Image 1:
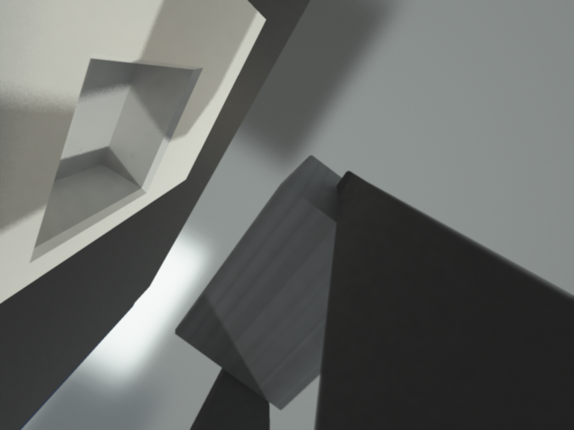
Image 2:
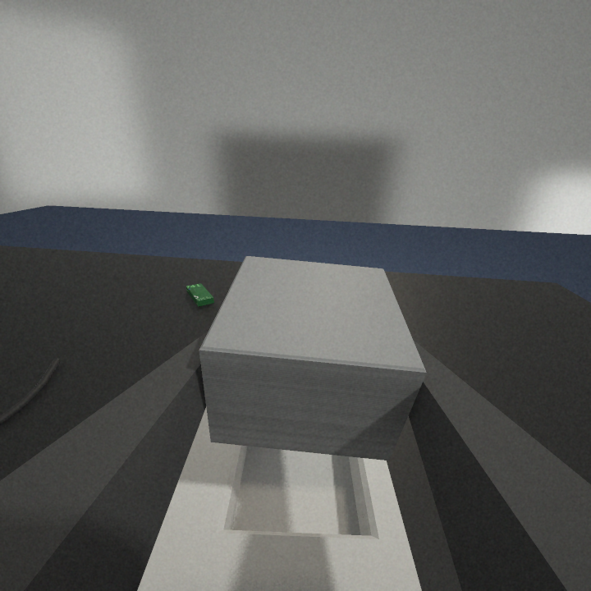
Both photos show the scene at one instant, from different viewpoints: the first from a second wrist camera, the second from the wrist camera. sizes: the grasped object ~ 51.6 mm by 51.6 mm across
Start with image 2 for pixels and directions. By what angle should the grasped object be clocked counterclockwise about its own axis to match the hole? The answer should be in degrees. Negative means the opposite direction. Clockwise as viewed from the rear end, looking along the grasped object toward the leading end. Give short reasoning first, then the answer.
Across its leading end, its midline runs from (234, 376) to (372, 390)
Matched to the hole, that would run from (233, 378) to (372, 388)
So it's rolled about 2° clockwise
=> 2
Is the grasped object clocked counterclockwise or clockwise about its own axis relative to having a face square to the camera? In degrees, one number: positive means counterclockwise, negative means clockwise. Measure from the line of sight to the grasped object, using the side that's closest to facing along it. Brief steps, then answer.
Across its leading end, its midline runs from (234, 376) to (372, 390)
Square to the camera, that would run from (235, 374) to (373, 393)
So it's rolled about 3° counterclockwise
=> 3
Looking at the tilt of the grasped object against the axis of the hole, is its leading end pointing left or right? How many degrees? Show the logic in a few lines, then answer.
Leading end at (303, 383)
30 mm back along its center line: (311, 316)
If it were straight, that would be at (307, 310)
The difference has a component of 4.5 px right
At about 3.19 px/mm, that's 4.5 / 3.19 = 1.4 mm
Its rear end leans asin(1.4 / 30) = 3° that way, so its leading end points left
=> 3° left
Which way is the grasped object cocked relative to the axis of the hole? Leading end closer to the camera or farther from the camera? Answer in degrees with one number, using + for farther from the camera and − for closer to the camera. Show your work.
If it were straight, the grasped object would be seen about 48° from end-on
It's seen about 42° from end-on
Its rear end leans 48 - 42 = 6° closer to the camera, so its leading end points farther from the camera
=> 6
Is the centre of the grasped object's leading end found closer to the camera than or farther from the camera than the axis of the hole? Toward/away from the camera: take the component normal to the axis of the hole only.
closer
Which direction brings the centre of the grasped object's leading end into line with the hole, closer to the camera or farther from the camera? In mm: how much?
2.0 mm farther
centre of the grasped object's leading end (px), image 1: (252, 229)
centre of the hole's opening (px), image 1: (129, 150)
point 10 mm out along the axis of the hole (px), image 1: (158, 168)
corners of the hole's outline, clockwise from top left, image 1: (96, 63), (198, 72), (145, 190), (37, 254)
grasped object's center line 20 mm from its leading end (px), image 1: (302, 267)
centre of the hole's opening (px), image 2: (298, 460)
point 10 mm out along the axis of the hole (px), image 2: (299, 444)
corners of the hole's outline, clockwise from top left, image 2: (247, 410), (350, 414), (372, 532), (223, 526)
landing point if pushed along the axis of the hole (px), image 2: (298, 464)
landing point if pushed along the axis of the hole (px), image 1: (126, 151)
